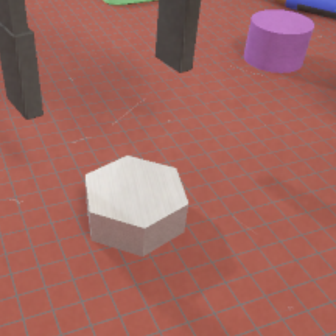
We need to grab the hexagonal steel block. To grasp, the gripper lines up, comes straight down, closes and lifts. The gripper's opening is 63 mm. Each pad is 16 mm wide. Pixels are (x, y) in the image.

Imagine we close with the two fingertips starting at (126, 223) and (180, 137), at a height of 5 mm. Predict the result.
A finger hits the hexagonal steel block on the way in.
